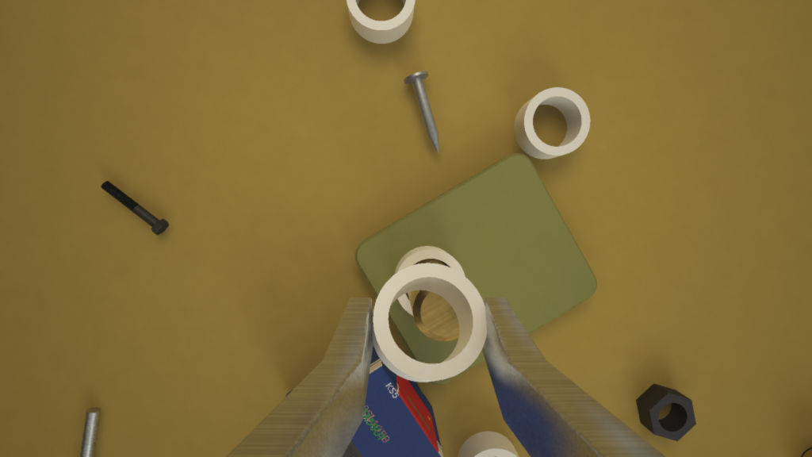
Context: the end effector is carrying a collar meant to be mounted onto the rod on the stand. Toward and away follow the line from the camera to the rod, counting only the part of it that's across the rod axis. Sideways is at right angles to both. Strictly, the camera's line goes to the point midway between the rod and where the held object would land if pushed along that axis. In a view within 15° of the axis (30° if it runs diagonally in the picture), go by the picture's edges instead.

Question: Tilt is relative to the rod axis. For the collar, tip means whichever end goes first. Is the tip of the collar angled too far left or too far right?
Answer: Too far left

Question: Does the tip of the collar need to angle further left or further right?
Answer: Further right

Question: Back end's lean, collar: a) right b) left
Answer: a

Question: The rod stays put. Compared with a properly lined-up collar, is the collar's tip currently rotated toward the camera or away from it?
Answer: The tip is rotated 21° away from the camera.

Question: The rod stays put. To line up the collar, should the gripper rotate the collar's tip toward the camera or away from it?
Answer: Rotate the tip 21° toward the camera.

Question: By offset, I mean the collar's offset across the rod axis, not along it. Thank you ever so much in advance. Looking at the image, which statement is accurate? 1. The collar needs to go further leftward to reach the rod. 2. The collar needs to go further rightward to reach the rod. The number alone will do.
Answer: 2

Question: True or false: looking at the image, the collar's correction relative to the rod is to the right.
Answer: True
